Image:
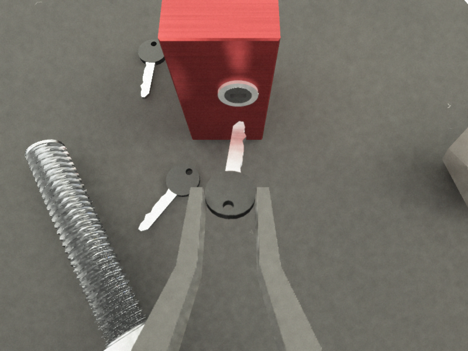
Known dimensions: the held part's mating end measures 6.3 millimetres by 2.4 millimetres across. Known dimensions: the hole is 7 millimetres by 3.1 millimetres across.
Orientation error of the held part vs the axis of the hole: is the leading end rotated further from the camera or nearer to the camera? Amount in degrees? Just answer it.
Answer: further, 14.8°
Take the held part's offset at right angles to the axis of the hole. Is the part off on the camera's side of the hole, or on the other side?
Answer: the other side
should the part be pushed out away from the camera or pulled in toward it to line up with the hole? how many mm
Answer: pulled in toward the camera, 2.9 mm
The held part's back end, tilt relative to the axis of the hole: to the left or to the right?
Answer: left
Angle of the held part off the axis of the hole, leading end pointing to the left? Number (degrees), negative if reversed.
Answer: -6.7
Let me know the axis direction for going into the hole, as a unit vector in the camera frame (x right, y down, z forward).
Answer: [0.00, -0.94, 0.33]
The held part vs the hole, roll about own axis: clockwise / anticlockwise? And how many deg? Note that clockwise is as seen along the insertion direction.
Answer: Unclear from this view: probably between 18.0° clockwise and 11.0° anticlockwise. A closer look or another angle would help.
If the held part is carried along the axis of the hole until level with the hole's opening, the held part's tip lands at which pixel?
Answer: (241, 99)
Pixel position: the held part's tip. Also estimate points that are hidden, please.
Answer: (241, 123)
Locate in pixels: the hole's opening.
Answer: (238, 95)
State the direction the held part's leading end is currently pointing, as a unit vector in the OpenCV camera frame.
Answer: [0.12, -0.82, 0.55]
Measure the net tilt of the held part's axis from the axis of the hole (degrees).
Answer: 16.2°
